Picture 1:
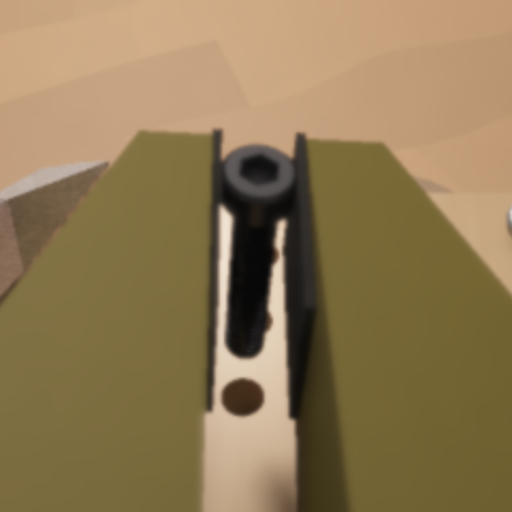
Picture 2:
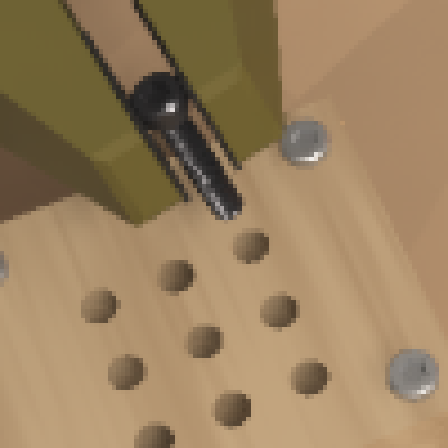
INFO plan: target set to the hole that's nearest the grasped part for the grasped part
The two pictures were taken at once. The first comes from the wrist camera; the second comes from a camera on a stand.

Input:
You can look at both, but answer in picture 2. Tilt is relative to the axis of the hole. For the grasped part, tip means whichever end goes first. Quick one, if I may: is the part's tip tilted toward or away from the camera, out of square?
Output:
Toward
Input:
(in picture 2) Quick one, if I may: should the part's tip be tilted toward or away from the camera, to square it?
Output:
Away
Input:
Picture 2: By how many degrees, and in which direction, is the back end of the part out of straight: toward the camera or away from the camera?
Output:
3°, away from the camera
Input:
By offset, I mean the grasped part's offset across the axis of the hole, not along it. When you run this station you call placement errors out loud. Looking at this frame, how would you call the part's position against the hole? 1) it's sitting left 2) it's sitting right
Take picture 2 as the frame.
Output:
1
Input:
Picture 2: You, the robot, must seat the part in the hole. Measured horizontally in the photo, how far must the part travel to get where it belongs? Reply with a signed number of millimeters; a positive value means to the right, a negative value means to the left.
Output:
+1.6 mm
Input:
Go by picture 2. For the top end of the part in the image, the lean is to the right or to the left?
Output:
left
